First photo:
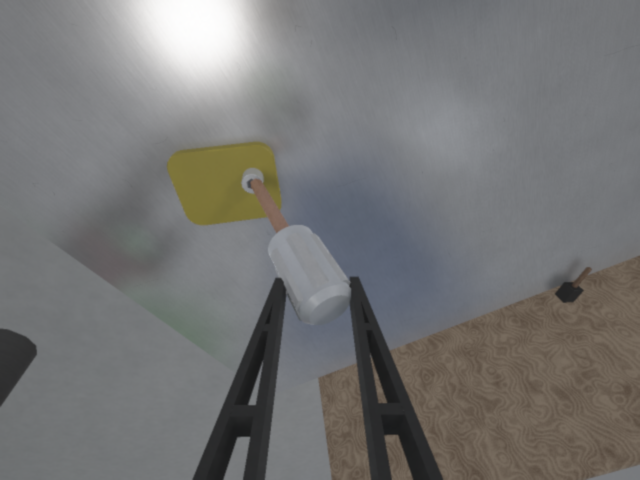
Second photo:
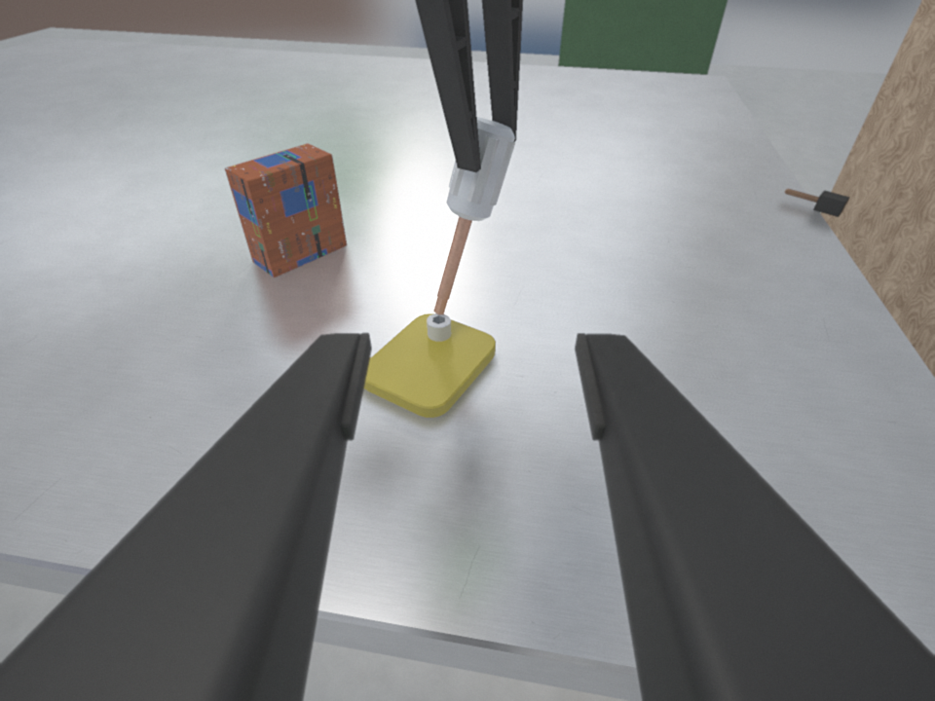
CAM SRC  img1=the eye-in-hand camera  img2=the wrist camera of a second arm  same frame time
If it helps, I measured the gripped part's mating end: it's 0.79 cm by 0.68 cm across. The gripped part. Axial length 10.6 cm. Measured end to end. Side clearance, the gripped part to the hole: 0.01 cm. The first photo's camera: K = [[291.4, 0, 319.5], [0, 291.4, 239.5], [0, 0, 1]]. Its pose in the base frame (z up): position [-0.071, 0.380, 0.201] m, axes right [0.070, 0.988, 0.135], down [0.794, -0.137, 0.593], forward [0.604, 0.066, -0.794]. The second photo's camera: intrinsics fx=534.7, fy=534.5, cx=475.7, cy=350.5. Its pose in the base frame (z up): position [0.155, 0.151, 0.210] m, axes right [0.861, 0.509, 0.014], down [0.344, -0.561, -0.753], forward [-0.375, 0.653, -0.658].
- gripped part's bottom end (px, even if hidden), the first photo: (255, 183)
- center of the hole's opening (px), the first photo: (252, 184)
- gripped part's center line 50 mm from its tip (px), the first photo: (282, 229)
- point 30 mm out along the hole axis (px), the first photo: (249, 206)
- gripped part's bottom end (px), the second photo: (438, 312)
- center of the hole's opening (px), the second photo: (438, 319)
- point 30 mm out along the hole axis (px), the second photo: (437, 276)
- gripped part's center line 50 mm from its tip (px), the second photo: (461, 231)
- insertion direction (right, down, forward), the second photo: [-0.01, 0.75, 0.66]
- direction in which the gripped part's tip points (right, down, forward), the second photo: [-0.28, 0.83, 0.48]
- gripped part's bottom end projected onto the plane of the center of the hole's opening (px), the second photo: (438, 316)
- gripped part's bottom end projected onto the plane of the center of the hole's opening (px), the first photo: (255, 181)
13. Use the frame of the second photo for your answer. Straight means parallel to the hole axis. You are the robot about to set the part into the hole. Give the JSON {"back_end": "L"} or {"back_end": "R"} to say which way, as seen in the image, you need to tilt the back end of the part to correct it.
{"back_end": "L"}
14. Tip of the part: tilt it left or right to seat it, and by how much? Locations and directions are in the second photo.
Right by 16°
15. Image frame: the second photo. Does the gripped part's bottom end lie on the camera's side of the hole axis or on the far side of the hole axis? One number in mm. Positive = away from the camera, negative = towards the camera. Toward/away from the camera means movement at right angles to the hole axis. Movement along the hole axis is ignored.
3
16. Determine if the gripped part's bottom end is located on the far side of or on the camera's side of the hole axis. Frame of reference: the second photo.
far side
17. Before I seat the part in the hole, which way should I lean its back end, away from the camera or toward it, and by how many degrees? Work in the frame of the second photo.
Toward the camera, by 10 degrees.
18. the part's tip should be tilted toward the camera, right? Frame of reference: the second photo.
no
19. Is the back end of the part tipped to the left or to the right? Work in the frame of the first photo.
right
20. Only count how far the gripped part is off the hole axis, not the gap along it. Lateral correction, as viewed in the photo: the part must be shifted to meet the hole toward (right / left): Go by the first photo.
Left
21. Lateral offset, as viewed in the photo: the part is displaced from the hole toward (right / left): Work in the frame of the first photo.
Right
